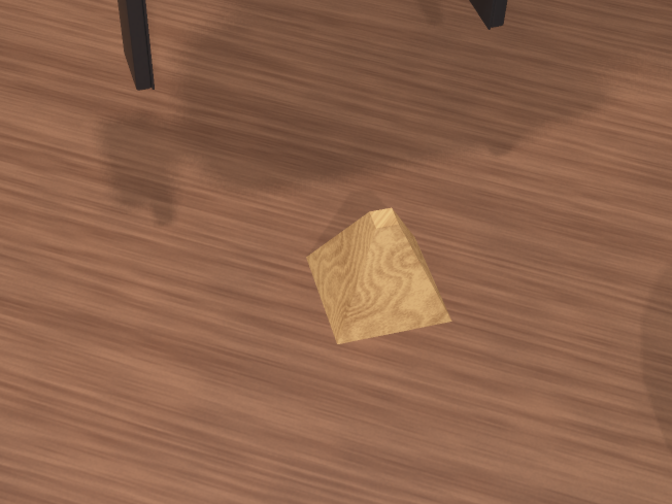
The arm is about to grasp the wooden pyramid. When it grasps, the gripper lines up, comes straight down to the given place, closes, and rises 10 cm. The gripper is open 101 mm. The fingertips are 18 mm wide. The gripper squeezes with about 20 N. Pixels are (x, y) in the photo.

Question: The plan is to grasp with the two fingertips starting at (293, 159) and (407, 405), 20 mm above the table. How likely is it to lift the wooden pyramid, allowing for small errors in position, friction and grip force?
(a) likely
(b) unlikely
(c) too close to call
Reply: c
